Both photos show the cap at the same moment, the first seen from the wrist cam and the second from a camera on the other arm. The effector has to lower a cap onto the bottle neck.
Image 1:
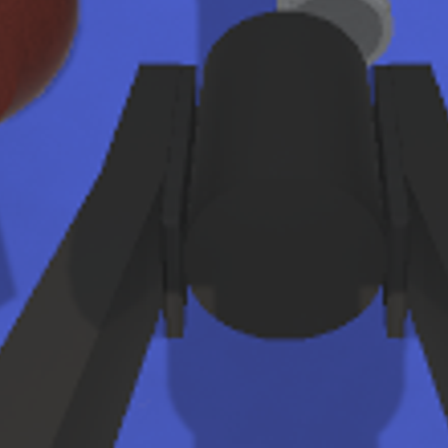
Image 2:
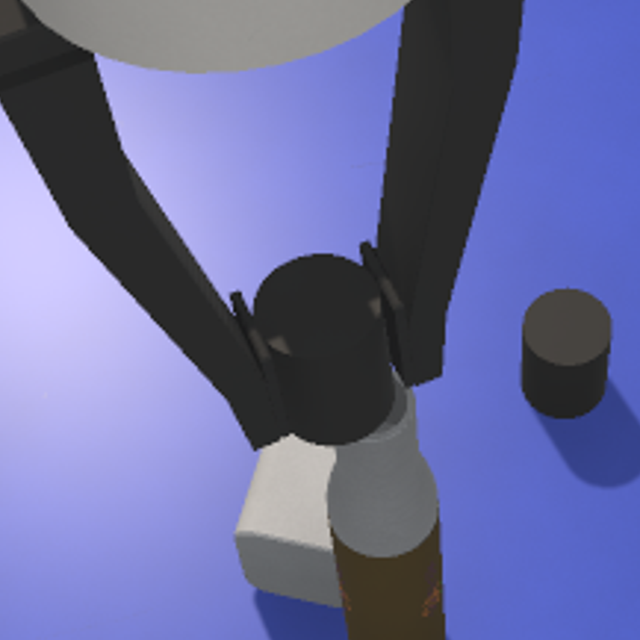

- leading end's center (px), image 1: (285, 81)
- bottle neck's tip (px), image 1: (334, 31)
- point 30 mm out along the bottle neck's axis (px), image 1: (349, 239)
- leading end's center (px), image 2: (335, 396)
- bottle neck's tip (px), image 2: (372, 402)
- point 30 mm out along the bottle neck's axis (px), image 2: (362, 313)
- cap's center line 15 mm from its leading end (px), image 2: (324, 345)
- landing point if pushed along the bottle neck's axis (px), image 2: (338, 418)
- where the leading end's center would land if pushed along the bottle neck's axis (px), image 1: (284, 34)

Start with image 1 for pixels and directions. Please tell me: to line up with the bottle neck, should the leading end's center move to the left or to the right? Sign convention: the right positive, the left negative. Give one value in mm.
+6.5

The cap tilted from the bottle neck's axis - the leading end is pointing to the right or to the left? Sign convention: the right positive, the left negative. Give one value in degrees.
0

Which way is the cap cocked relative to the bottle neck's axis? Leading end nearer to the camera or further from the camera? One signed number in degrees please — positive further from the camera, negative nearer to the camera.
+5

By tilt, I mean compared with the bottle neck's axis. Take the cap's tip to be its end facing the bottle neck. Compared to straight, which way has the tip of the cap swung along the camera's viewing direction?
Away from the camera

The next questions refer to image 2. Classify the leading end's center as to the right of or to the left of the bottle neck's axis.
left

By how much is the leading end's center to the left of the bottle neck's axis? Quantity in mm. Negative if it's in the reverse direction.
+6.1
